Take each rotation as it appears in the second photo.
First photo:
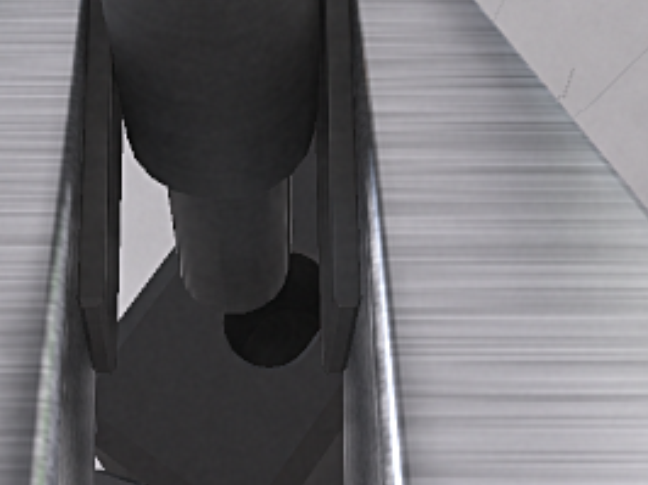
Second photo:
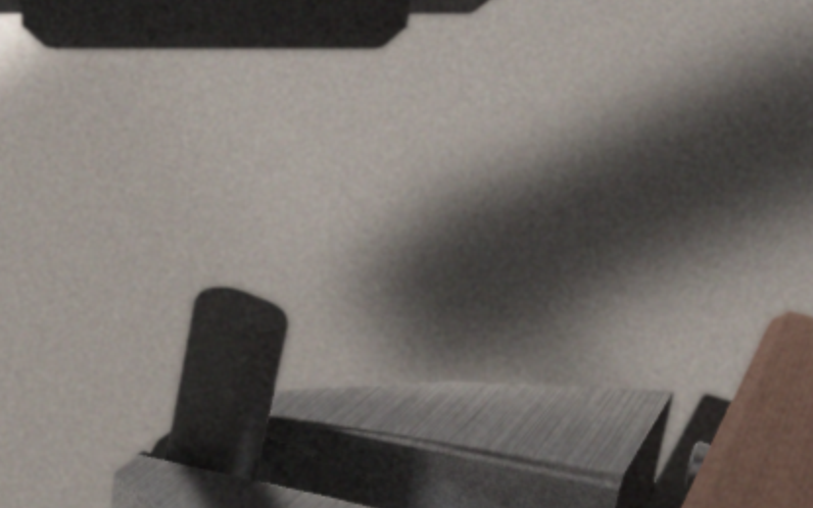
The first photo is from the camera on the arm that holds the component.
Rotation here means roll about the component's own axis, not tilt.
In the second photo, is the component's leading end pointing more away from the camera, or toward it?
Toward
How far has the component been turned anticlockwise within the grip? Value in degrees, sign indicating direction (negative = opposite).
+8
